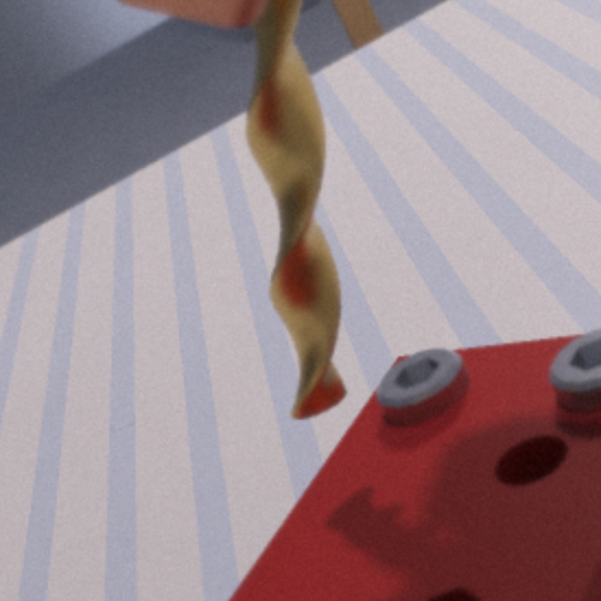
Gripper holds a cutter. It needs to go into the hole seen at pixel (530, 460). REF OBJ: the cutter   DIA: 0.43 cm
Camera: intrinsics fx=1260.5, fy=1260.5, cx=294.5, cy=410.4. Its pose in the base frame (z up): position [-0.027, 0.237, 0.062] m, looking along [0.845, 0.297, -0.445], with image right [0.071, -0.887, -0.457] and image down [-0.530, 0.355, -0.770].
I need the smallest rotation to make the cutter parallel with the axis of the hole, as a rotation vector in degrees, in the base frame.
[-22, 11, 0]
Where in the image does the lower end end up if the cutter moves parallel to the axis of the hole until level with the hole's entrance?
(370, 491)
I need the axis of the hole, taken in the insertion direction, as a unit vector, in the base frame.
[0.00, 0.00, -1.00]
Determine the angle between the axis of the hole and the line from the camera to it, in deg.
57
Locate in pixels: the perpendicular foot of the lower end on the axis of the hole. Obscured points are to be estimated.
(482, 363)
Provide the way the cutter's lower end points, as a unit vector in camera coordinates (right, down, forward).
[0.10, 0.73, 0.67]
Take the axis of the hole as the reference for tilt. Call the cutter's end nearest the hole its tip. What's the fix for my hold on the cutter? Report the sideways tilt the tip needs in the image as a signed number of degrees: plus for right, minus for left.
18°
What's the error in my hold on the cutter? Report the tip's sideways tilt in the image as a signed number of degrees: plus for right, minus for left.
-18°
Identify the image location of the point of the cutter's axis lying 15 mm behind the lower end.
(294, 206)
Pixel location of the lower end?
(318, 403)
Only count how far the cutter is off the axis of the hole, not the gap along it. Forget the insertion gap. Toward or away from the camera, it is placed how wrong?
Too far away from the camera
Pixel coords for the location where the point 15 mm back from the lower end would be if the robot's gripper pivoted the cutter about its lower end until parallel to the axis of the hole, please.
(204, 206)
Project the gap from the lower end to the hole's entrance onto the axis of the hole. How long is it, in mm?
8 mm
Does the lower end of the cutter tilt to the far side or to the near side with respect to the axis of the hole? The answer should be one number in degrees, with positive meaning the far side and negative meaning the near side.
16
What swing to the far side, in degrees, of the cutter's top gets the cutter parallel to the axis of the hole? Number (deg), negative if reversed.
16
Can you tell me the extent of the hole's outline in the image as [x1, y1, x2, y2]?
[494, 435, 567, 486]
